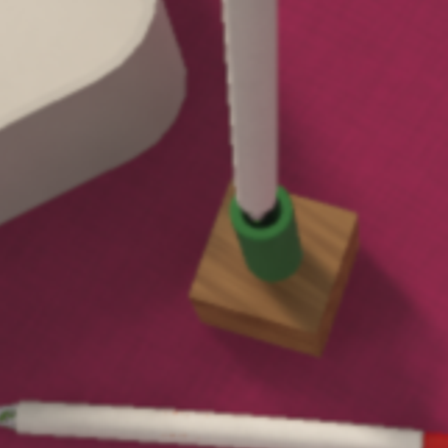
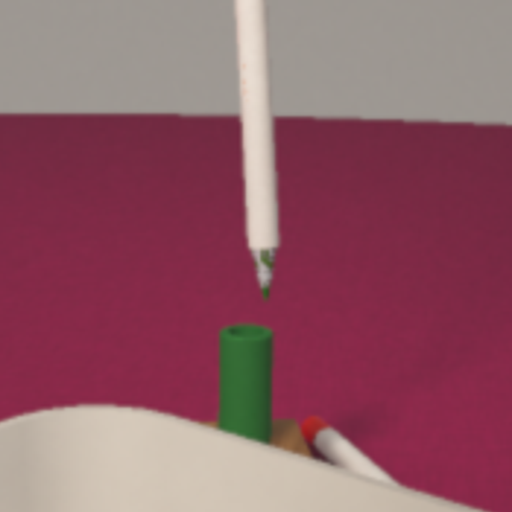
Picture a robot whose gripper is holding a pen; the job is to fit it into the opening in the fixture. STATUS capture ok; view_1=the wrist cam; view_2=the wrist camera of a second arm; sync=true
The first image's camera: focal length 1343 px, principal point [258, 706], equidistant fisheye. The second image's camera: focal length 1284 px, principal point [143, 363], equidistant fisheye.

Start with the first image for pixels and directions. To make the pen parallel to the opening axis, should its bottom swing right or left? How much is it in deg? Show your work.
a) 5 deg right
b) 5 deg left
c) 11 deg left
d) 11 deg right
Bottom at [257, 221]
50 mm back along its center line: [253, 103]
If it were straight, that would be at [225, 110]
The difference has a component of 29.2 px right
At about 6.64 px/mm, that's 29.2 / 6.64 = 4.4 mm
Its back end leans asin(4.4 / 50) = 5° that way, so its bottom points left
Answer: a
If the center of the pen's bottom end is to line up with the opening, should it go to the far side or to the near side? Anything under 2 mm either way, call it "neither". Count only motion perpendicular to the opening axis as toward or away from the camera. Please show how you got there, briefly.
The first image: bottom at [257, 221], opening at [261, 210]
The second image: bottom at [266, 300], opening at [246, 331]
Let g be the gap along the axis, d the offset away from the first image's camera, and s the offset to the right in the first image
s ≈ -1.4 mm
In the first image it looks -1.9 mm out along the axis: 0.37 g + 0.93 d + 0.01 s = -1.9
In the second image it looks 7.2 mm out along the axis: 0.96 g - 0.17 d + 0.21 s = 7.2
Solving: g = 7.0 mm, d = -4.8 mm
Answer: Far side
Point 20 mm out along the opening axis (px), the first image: [250, 171]
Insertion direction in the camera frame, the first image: [0.10, -0.01, 1.00]
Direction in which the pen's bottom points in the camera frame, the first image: [0.01, 0.01, 1.00]
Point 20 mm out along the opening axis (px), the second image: [247, 246]
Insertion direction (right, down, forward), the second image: [0.01, 0.95, 0.30]
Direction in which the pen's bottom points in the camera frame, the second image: [0.06, 0.97, 0.23]
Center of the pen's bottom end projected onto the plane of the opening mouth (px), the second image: [265, 329]
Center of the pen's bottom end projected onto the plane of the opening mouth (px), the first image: [260, 233]
